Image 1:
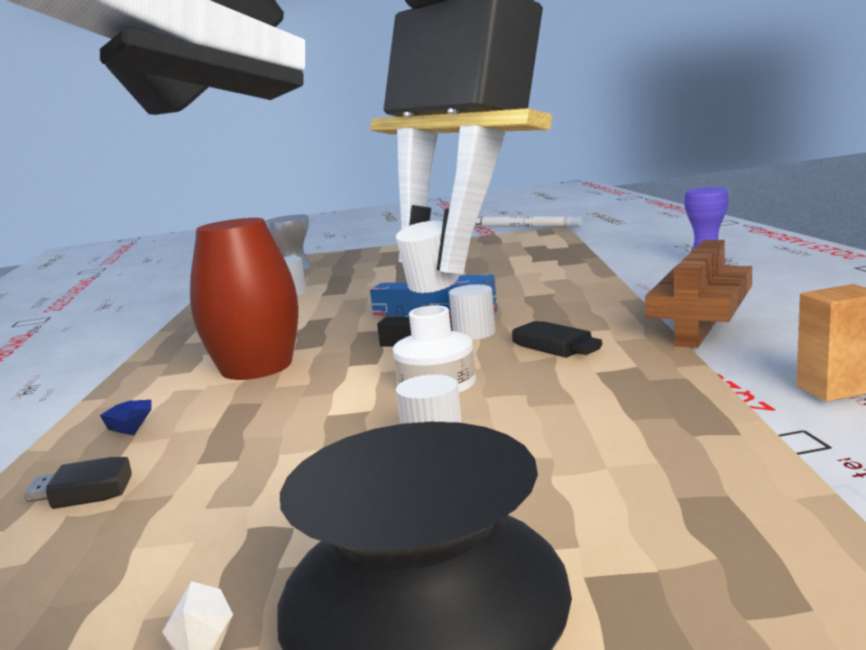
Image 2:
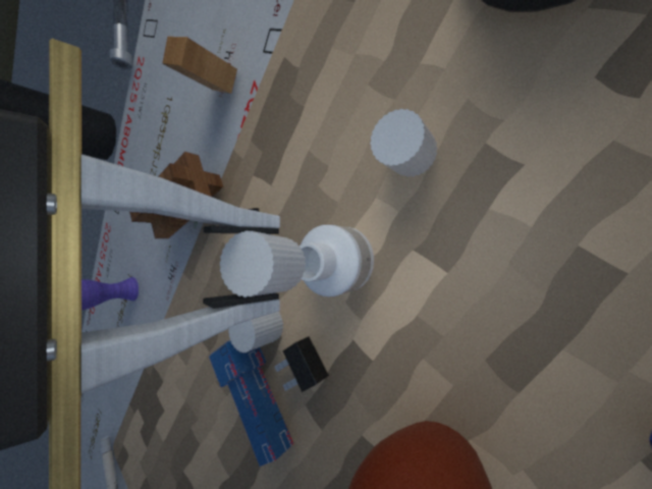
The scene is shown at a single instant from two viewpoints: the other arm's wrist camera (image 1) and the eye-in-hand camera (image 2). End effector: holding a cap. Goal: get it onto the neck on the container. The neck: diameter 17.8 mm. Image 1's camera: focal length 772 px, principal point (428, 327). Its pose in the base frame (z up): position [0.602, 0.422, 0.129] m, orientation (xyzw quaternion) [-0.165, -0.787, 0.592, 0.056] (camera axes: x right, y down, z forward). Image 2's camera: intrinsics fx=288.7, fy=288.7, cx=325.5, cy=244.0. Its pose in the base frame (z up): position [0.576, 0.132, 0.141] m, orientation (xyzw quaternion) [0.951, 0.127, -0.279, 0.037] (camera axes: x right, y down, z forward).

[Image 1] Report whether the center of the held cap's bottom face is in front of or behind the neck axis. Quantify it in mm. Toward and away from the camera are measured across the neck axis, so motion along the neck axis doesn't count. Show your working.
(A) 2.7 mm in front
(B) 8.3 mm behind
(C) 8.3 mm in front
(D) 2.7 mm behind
Image 1: leading end at (433, 281), neck at (428, 311)
Image 2: leading end at (281, 264), neck at (307, 262)
Let g be the gap along the axis, d the offset away from image 1's camera, and s the offset to the right in image 1
s ≈ 3.5 mm
In image 1 it looks 13.1 mm out along the axis: 0.96 g + 0.27 d = 13.1
In image 2 it looks -0.1 mm across the axis (down is positive): 0.78 d - 0.63 s = -0.1
Solving: g = 12.9 mm, d = 2.7 mm
Final answer: D
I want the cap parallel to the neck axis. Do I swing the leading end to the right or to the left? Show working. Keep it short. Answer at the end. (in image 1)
Leading end at (433, 281)
20 mm back along its center line: (423, 239)
If it were straight, that would be at (428, 237)
The difference has a component of 4.9 px to the left
At about 2.28 px/mm, that's 4.9 / 2.28 = 2.1 mm
Its rear end leans asin(2.1 / 20) = 6° that way, so its leading end points to the right
Final answer: Left
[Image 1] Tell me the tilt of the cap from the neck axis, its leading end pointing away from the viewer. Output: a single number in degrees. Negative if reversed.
9
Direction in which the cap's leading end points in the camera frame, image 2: [0.38, 0.08, 0.92]
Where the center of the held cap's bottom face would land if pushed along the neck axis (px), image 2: (299, 262)
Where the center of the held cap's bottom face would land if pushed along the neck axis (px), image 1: (436, 308)
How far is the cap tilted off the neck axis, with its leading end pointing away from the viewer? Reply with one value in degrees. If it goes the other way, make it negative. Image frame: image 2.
11
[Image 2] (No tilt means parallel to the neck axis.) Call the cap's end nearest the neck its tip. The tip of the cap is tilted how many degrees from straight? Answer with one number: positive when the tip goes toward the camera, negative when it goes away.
-11°
